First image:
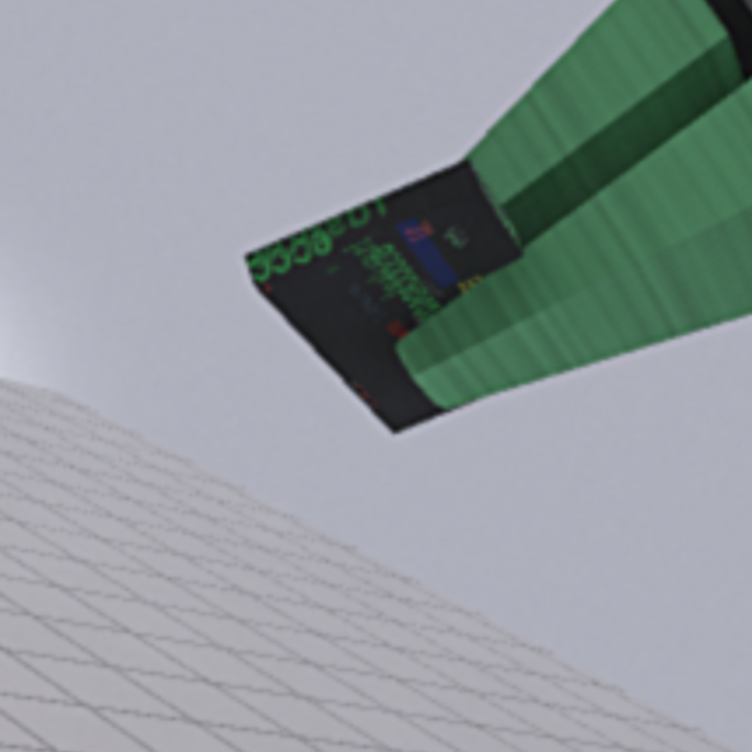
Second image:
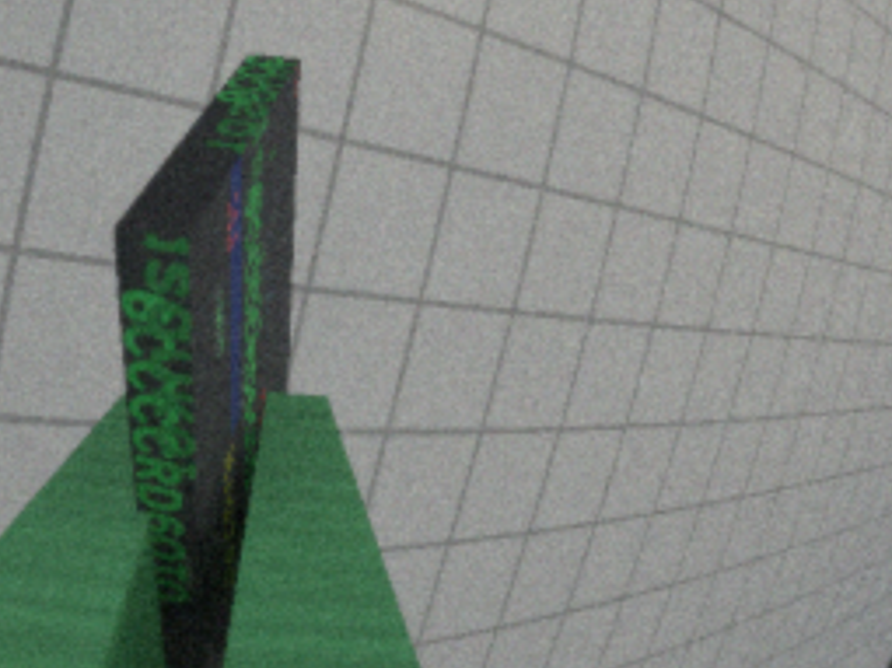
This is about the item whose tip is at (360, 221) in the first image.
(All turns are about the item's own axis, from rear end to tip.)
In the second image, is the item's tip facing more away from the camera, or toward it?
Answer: Toward

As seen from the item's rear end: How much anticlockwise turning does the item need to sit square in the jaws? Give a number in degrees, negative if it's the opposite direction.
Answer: -9.3

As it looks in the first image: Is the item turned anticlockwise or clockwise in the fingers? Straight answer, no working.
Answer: Clockwise

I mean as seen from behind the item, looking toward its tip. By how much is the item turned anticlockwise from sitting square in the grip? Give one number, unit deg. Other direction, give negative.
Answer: 9.3

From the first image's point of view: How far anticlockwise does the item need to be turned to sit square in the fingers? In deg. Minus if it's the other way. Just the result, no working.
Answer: 9.3

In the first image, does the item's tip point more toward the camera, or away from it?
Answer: Toward
